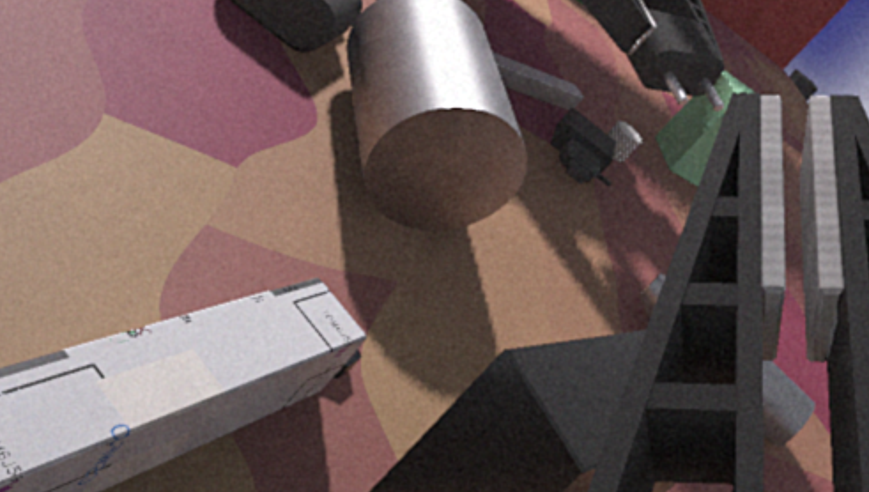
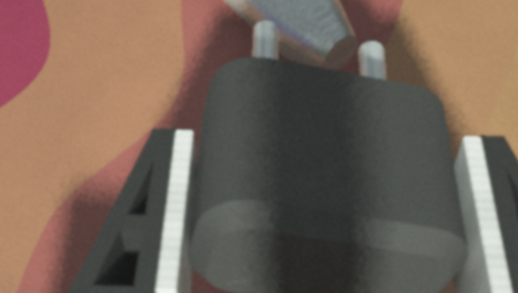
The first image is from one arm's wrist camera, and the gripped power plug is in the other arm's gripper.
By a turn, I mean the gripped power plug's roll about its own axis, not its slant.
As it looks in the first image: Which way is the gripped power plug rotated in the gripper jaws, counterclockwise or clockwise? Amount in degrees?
counterclockwise, 13°

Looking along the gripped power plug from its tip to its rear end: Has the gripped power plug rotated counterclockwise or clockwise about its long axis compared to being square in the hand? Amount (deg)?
counterclockwise, 13°

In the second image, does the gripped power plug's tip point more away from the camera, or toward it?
away

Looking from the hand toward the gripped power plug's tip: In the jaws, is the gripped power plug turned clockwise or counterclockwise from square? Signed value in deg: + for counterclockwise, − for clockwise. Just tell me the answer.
-13
